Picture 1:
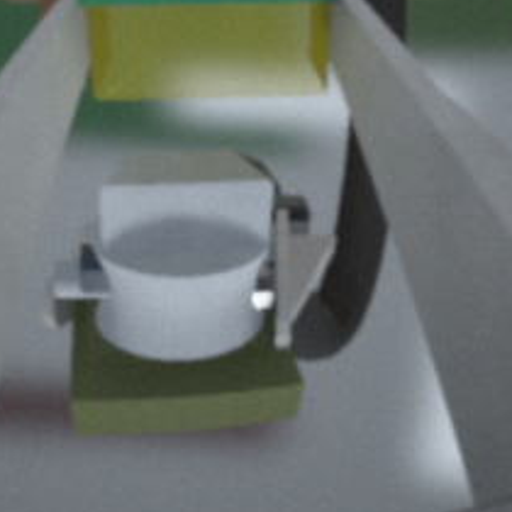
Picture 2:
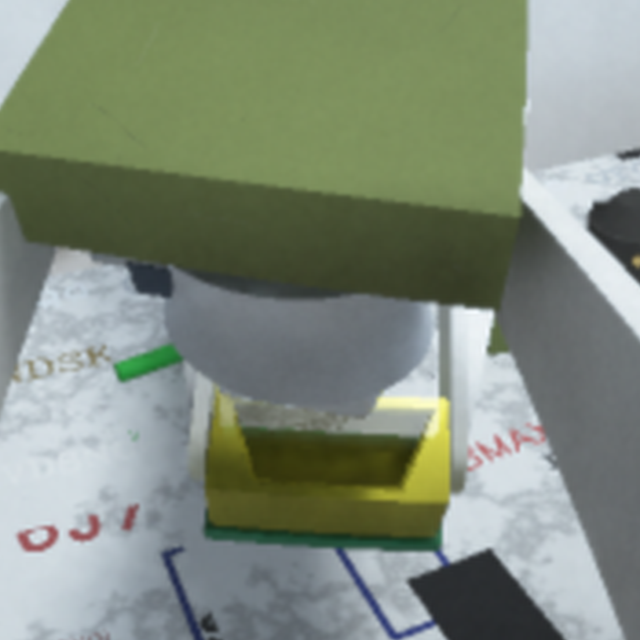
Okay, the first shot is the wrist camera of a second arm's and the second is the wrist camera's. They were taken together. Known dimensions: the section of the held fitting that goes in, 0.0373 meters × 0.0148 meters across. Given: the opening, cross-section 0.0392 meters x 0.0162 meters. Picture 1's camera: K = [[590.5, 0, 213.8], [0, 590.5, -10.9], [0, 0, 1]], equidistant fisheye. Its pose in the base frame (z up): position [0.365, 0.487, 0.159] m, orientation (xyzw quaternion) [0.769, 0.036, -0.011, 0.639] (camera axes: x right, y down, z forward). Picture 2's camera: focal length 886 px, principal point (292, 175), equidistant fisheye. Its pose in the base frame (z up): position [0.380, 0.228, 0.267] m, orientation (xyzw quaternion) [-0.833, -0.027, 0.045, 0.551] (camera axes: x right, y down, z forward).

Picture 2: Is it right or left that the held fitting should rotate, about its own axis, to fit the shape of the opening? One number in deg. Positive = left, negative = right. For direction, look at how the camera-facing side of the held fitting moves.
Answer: -8.5

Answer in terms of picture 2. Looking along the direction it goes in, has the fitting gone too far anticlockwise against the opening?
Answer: No

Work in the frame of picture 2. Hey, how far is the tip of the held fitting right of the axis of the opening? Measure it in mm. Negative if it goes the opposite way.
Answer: -6

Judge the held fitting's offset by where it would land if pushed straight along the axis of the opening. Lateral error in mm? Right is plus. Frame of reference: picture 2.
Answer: -6 mm

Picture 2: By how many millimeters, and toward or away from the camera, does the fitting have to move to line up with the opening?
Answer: 4 mm toward the camera.

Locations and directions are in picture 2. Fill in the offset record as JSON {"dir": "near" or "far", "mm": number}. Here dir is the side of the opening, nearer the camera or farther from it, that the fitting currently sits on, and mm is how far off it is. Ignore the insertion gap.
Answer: {"dir": "far", "mm": 4}

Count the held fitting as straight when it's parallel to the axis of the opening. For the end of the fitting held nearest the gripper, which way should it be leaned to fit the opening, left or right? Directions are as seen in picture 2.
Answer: right
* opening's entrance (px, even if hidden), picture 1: (210, 77)
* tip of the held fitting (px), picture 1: (184, 166)
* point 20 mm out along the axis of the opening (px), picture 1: (211, 158)
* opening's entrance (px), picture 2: (330, 444)
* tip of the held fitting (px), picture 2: (302, 372)
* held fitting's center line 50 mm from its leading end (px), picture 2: (285, 180)
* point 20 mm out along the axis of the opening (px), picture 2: (335, 394)
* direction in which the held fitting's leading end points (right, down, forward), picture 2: [0.05, 0.68, 0.73]
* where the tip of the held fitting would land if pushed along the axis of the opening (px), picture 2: (300, 423)
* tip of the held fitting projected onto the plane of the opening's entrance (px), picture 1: (181, 85)

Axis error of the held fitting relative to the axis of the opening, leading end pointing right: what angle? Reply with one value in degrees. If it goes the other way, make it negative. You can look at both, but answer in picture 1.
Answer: +3.6

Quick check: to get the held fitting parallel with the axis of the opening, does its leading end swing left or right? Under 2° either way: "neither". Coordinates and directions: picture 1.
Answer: left
